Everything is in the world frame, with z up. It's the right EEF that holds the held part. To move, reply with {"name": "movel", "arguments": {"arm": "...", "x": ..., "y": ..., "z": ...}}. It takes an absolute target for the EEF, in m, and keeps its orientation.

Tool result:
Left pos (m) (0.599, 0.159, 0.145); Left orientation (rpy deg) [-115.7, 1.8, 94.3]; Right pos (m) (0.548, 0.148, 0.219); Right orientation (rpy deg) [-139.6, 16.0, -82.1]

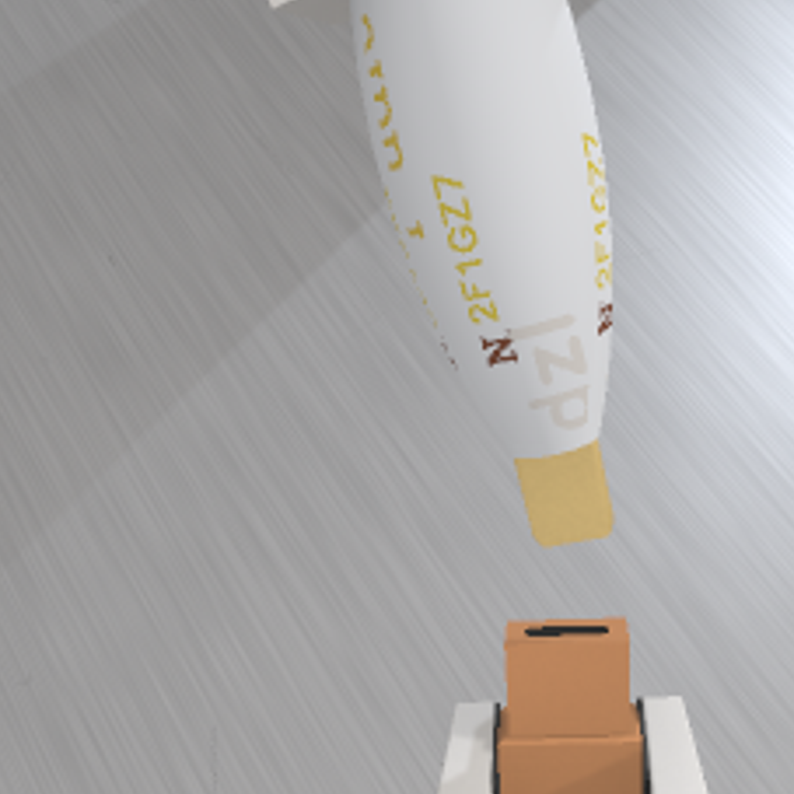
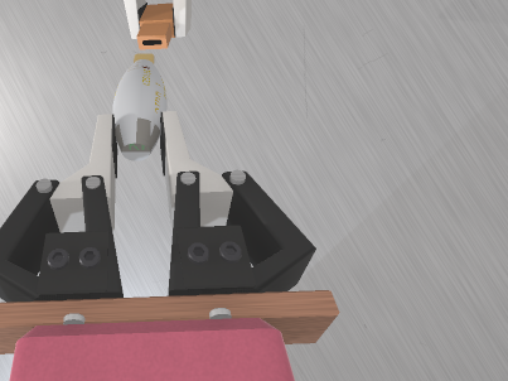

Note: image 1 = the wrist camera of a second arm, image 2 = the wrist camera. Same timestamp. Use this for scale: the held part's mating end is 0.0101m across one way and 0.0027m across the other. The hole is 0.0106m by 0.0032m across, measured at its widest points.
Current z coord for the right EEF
0.219 m
